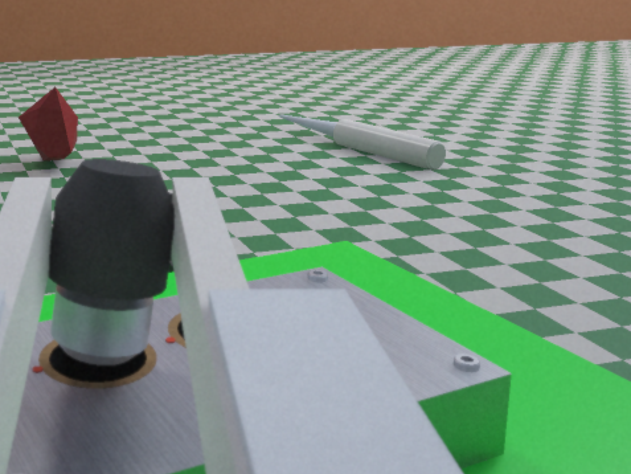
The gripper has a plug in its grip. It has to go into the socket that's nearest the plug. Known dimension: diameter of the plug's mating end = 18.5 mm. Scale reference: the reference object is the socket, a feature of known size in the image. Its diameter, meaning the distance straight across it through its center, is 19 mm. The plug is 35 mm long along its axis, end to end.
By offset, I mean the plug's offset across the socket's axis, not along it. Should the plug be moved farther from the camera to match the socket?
Yes
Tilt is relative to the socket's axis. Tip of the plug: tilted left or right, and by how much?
Left by 7.3°
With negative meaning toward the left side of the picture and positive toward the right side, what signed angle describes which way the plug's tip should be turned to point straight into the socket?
+7.3°
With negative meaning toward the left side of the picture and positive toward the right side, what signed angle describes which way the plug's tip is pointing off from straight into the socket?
-7.3°
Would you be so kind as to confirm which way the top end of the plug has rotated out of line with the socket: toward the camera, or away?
Away
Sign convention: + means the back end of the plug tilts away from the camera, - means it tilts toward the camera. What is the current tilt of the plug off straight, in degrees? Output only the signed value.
+5.0
